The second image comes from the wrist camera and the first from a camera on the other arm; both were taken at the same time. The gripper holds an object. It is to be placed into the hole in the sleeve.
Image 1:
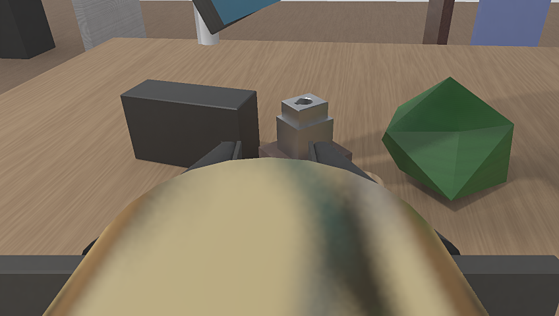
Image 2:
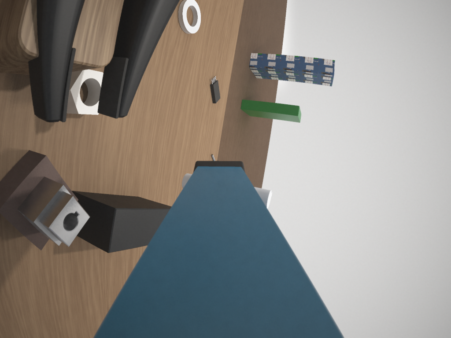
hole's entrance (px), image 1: (304, 101)
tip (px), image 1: (210, 42)
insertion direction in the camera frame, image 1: [0.03, 0.86, 0.52]
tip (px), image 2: (186, 181)
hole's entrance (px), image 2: (70, 222)
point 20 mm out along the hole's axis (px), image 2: (101, 238)
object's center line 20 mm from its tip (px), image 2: (228, 190)
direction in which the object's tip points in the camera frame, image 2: [-0.93, -0.17, 0.33]
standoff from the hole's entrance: 33.5 mm
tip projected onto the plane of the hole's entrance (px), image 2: (130, 168)
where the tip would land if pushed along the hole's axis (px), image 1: (219, 117)
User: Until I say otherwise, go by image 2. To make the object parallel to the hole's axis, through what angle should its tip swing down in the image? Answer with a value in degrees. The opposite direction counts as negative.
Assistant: 0
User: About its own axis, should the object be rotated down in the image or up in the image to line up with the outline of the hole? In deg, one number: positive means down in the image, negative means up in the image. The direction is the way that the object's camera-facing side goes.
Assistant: 22
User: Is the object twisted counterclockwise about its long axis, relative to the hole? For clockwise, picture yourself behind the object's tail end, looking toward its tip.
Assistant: no
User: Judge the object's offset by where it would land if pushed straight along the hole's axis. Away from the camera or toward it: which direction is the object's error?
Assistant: Away from the camera.
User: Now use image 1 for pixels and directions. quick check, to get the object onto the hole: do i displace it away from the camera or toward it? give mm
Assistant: away from the camera, 13.1 mm
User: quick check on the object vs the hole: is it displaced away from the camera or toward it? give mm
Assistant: toward the camera, 13.1 mm
